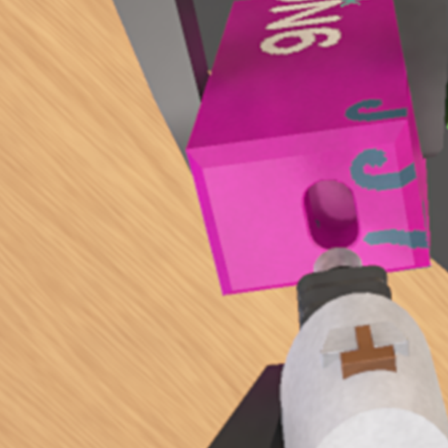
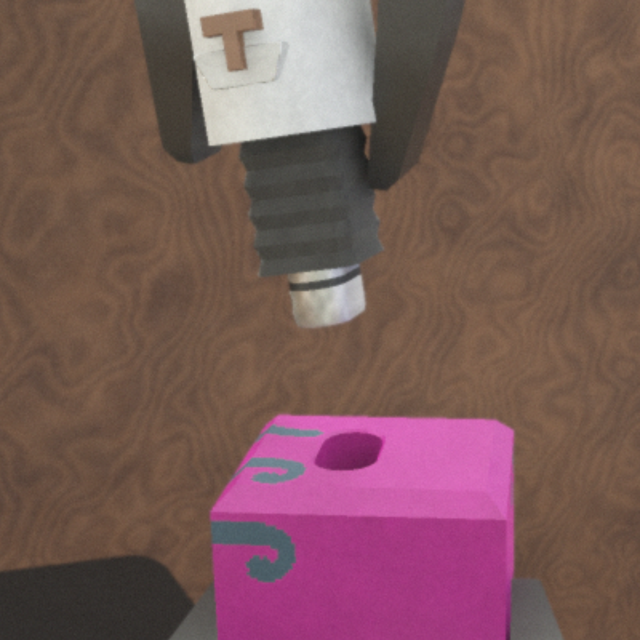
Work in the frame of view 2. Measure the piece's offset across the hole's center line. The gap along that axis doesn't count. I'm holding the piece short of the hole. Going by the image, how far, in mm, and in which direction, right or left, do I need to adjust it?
1.5 mm, right
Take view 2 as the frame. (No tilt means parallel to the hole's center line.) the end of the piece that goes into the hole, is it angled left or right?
right
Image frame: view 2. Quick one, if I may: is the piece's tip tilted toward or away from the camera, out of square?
Toward
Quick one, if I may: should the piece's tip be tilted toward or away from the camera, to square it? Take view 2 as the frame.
Away
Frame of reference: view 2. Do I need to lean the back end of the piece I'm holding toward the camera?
Yes.
